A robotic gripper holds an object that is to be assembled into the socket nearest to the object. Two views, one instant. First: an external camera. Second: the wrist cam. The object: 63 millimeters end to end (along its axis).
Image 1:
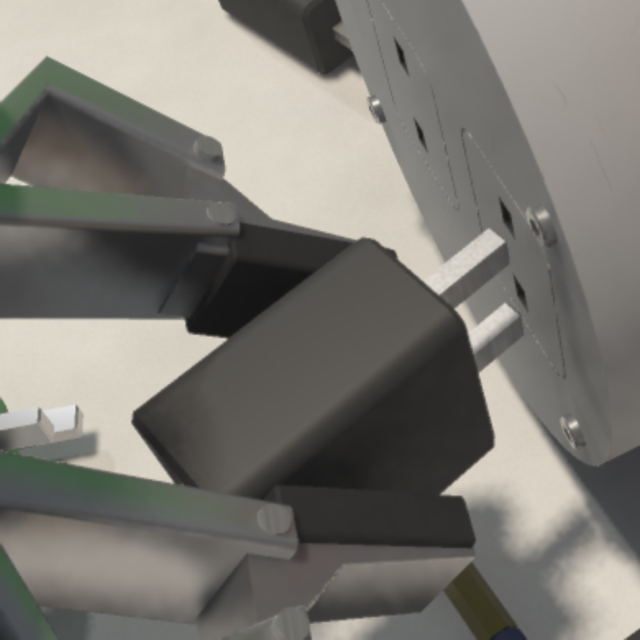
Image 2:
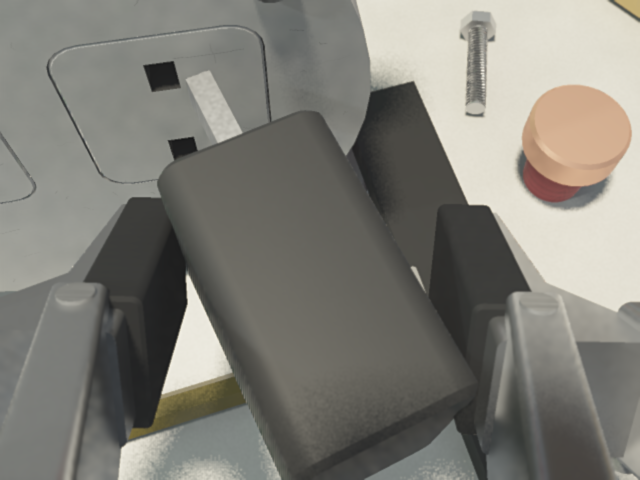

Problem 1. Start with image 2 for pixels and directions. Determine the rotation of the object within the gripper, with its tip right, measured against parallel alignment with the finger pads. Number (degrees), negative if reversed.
-27
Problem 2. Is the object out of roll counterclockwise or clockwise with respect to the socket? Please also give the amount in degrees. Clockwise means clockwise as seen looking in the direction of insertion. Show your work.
Across its tip, its midline runs from (195, 126) to (217, 118)
Matched to the socket, that would run from (195, 127) to (217, 118)
So it's rolled about 1° clockwise
Answer: Clockwise, 1°
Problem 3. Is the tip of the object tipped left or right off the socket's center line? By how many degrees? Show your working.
Tip at (206, 122)
50 mm back along its center line: (337, 379)
If it were straight, that would be at (245, 408)
The difference has a component of 95.1 px right
At about 6.79 px/mm, that's 95.1 / 6.79 = 14.0 mm
Its tail end leans asin(14.0 / 50) = 16° that way, so its tip points left
Answer: Left, 16°
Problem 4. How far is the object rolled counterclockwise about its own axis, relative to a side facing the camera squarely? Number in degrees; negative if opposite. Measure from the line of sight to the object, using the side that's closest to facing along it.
-9
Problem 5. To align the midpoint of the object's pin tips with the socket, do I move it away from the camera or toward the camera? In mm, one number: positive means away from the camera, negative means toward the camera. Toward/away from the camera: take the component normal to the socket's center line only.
+1.9
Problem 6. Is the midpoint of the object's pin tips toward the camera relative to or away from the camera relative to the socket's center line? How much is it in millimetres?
Toward, 1.9 mm
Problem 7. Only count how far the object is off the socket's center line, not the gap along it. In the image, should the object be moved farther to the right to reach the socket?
No
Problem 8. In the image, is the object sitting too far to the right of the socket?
Yes
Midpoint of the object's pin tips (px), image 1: (509, 282)
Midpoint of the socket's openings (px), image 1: (514, 257)
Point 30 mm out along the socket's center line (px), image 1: (357, 329)
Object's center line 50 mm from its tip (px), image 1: (278, 472)
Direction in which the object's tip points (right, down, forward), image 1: [0.73, -0.59, 0.35]
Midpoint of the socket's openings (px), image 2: (174, 115)
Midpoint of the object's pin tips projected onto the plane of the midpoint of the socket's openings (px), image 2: (204, 106)
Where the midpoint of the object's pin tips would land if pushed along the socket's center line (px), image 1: (527, 274)
